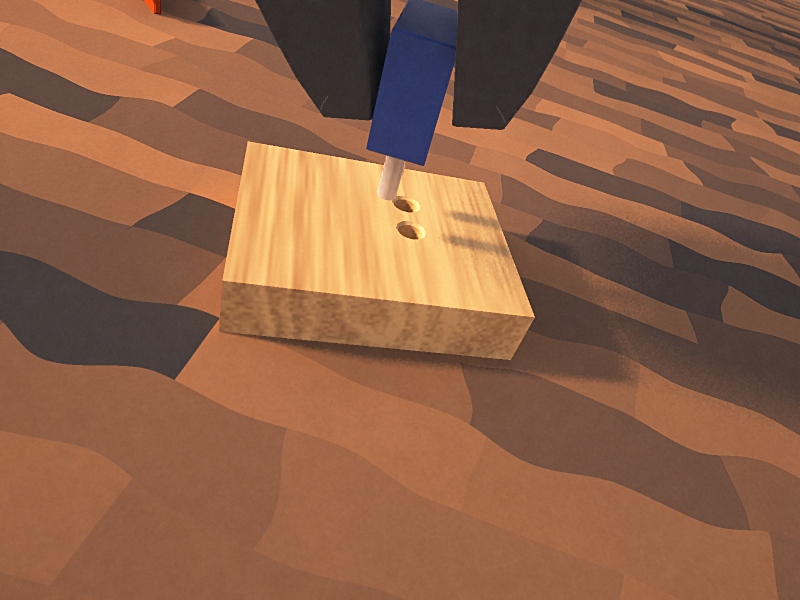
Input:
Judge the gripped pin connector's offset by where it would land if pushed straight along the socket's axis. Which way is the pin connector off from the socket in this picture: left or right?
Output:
left
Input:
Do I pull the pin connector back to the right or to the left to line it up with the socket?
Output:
right
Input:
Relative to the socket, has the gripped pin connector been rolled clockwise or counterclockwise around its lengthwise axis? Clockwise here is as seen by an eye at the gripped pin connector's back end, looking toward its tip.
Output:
Clockwise
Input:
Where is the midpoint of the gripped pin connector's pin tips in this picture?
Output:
[390, 183]
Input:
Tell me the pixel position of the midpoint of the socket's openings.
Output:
[408, 216]
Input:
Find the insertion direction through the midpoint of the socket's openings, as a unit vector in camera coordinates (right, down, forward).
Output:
[-0.25, 0.72, 0.65]
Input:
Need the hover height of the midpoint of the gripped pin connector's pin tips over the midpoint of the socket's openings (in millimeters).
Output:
6.0
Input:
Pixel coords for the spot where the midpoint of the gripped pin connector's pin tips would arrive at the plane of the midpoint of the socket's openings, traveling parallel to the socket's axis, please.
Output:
[382, 211]
